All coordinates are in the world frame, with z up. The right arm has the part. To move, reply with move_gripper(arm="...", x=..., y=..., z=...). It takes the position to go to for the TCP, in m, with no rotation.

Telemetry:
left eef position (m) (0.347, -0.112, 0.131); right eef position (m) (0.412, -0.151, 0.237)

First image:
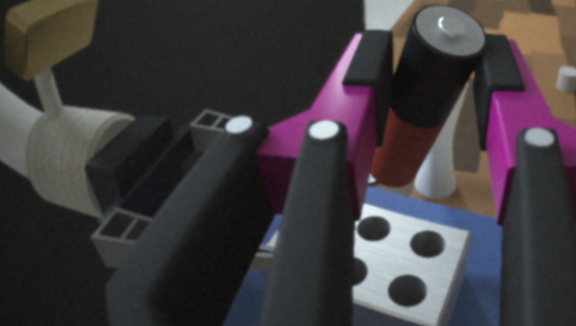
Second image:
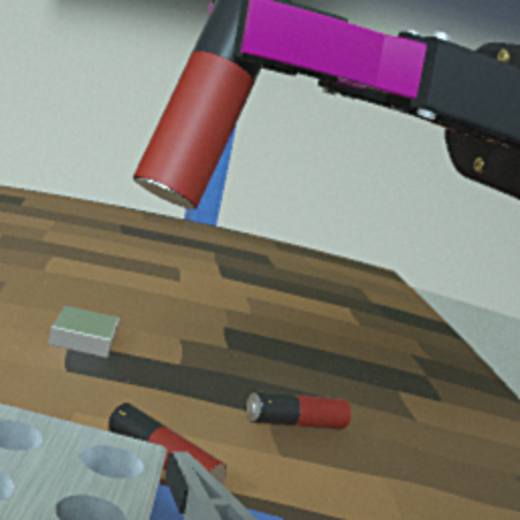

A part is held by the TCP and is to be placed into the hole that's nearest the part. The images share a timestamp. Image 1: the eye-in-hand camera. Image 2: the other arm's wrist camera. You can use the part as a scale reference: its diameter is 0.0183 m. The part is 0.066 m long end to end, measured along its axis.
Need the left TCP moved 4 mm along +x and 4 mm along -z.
move_gripper(arm="left", x=0.351, y=-0.112, z=0.127)
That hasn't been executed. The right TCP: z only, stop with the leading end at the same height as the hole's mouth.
move_gripper(arm="right", x=0.412, y=-0.151, z=0.156)
